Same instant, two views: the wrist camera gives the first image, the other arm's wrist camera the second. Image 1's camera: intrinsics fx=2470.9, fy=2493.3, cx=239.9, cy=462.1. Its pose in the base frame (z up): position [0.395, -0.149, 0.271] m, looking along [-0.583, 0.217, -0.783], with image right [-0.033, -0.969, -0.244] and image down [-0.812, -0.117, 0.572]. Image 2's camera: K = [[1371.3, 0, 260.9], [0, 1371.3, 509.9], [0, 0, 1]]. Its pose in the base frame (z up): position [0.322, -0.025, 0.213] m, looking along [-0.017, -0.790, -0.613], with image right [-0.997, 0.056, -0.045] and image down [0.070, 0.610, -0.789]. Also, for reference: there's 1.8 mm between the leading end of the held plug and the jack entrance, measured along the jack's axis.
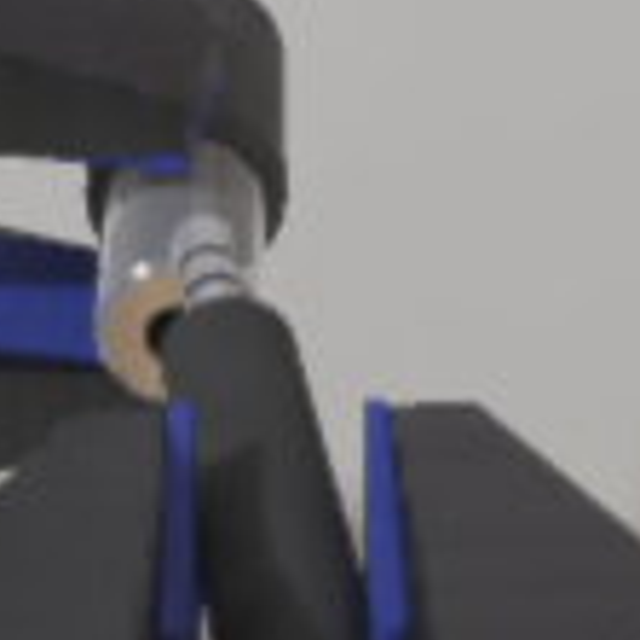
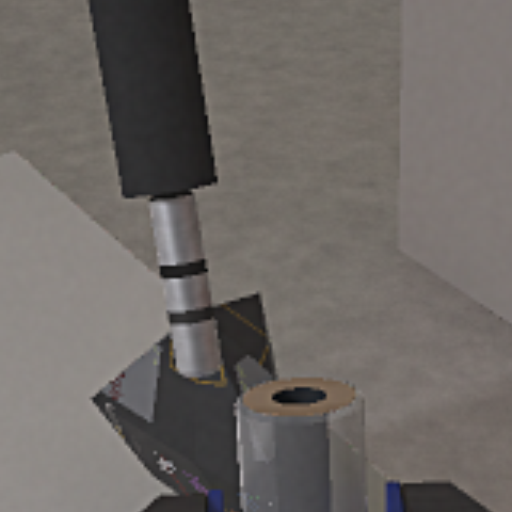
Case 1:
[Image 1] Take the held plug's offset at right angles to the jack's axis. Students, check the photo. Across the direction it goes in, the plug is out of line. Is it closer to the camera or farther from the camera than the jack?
Closer
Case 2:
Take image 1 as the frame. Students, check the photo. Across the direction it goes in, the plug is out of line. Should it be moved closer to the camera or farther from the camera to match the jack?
Farther
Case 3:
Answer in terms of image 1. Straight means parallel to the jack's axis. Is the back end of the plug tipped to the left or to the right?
right
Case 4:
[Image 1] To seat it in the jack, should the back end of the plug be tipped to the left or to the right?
left
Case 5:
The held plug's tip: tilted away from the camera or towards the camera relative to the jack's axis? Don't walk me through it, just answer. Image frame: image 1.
away
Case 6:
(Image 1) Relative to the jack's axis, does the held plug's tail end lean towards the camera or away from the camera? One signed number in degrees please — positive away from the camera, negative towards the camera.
-6
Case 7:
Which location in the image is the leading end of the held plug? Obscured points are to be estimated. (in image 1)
x=201, y=240
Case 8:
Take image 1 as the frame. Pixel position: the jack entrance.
x=178, y=335
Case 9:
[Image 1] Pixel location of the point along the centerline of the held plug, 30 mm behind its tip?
x=267, y=522
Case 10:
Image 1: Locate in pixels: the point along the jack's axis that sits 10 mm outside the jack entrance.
x=173, y=434
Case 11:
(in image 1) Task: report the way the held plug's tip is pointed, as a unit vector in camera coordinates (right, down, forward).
[-0.11, -0.50, 0.86]
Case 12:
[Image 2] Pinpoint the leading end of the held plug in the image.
x=200, y=373
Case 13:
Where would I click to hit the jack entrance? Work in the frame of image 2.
x=299, y=396
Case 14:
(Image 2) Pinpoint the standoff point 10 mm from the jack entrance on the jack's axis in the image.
x=293, y=268
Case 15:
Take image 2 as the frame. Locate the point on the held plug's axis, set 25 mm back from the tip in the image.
x=144, y=34
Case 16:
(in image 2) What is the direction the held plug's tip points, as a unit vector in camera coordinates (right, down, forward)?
[0.15, 0.94, 0.29]
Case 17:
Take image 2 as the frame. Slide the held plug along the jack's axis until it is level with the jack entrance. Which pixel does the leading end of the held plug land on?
x=202, y=396
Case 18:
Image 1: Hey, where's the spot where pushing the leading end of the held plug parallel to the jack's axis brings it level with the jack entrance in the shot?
x=202, y=223
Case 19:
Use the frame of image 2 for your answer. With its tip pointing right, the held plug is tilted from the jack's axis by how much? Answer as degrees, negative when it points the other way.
+5
